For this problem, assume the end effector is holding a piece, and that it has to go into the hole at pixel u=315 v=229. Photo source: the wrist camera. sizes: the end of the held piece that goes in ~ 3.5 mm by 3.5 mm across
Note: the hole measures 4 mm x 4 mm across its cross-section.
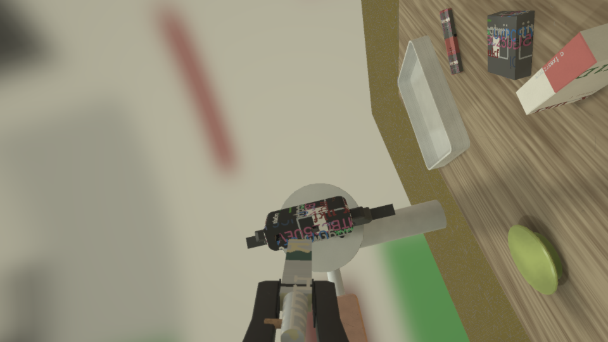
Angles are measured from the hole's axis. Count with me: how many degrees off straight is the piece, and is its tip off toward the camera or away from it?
6 degrees, away from the camera.
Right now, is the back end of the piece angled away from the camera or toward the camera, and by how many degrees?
Toward the camera, 6 degrees
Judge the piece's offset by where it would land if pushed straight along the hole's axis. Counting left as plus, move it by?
-8.1 mm
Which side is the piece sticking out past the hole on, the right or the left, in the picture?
left
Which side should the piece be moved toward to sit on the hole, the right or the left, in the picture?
right
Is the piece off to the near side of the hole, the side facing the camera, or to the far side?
near
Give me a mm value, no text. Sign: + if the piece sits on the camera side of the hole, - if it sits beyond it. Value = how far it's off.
2.8
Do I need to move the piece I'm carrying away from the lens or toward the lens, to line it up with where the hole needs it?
I need to move it away from the lens.
